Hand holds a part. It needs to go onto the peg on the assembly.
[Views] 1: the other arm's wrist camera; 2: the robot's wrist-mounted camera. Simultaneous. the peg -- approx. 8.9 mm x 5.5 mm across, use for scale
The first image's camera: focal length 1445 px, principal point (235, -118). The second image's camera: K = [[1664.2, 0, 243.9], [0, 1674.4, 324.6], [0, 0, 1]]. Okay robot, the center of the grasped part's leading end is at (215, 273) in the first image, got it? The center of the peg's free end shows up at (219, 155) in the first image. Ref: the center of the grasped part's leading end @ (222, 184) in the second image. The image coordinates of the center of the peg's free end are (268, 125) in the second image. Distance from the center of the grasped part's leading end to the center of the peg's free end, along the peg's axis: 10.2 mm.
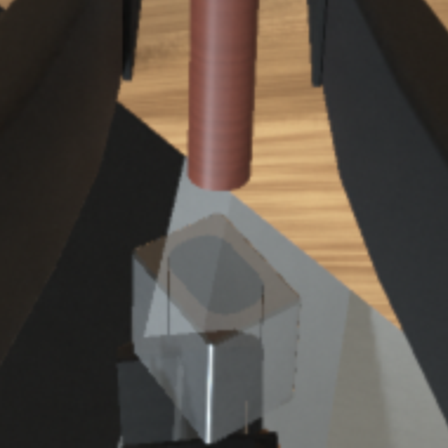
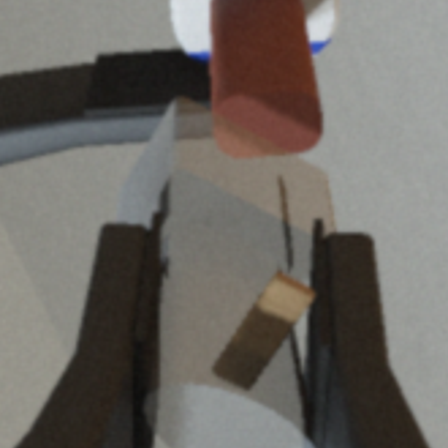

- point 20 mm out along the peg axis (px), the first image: (214, 318)
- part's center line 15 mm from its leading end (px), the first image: (212, 389)
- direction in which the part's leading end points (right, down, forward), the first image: [0.03, -0.86, -0.51]
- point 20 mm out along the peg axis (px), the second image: (280, 240)
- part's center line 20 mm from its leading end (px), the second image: (228, 319)
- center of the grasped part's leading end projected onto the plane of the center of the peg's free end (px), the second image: (220, 129)
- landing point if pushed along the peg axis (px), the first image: (218, 186)
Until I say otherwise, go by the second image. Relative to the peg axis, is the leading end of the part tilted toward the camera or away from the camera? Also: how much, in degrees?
0°
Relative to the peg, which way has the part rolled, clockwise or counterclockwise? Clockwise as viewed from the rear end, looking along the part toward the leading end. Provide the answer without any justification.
clockwise
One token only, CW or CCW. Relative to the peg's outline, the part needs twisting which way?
CCW
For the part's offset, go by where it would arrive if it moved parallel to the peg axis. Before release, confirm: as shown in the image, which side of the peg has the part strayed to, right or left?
Left
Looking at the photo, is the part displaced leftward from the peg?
Yes
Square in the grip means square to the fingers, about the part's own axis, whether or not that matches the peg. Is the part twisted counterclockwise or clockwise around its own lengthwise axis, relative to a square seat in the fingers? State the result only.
clockwise
